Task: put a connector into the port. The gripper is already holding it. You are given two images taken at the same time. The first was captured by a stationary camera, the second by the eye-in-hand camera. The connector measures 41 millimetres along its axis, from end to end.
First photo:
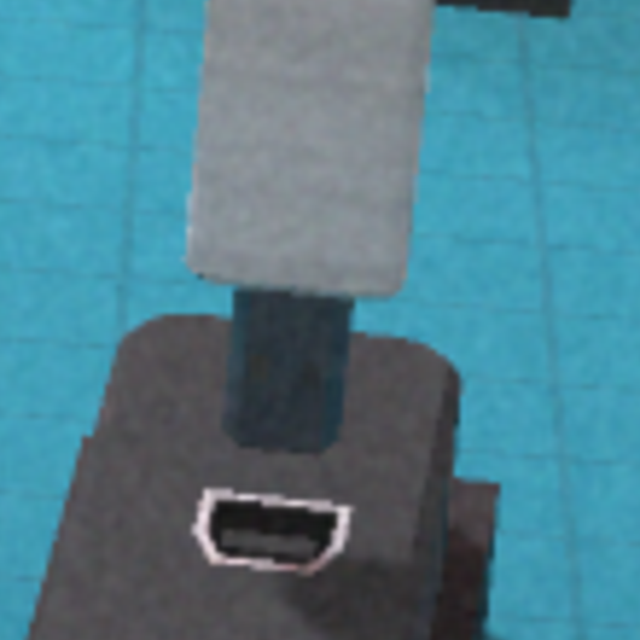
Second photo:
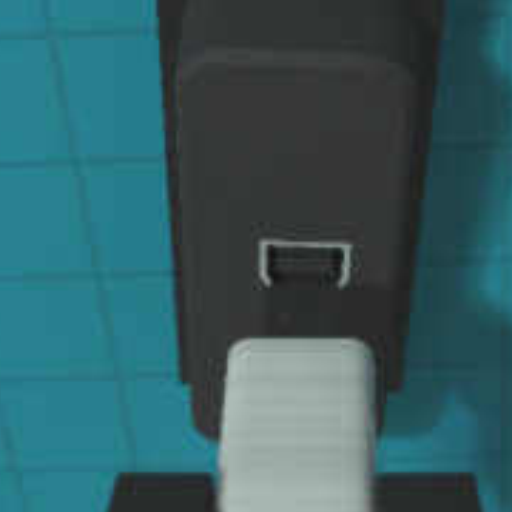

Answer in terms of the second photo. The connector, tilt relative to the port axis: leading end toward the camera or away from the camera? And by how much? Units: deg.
10 deg away
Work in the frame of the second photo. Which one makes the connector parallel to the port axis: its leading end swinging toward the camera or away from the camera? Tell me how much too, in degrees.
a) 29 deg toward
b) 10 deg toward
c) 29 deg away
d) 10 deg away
b
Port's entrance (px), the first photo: x=270, y=533
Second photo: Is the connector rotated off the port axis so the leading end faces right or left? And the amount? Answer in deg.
1 deg left
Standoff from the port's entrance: 7.0 mm
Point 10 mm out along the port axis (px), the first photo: x=279, y=404
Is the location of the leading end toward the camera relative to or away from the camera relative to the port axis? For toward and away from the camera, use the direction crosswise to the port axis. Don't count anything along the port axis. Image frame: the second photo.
Toward
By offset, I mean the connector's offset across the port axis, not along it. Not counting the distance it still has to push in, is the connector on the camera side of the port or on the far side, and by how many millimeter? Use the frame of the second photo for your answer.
On the camera side, 1.3 mm.
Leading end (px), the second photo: x=303, y=309
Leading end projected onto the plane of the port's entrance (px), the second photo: x=306, y=262
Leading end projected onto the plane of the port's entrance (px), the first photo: x=274, y=523
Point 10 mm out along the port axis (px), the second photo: x=301, y=338
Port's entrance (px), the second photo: x=304, y=270
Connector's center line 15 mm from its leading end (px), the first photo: x=301, y=222
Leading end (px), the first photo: x=280, y=434
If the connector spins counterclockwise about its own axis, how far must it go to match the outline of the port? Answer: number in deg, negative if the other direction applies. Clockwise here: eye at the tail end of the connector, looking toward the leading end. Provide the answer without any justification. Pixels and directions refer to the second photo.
-2
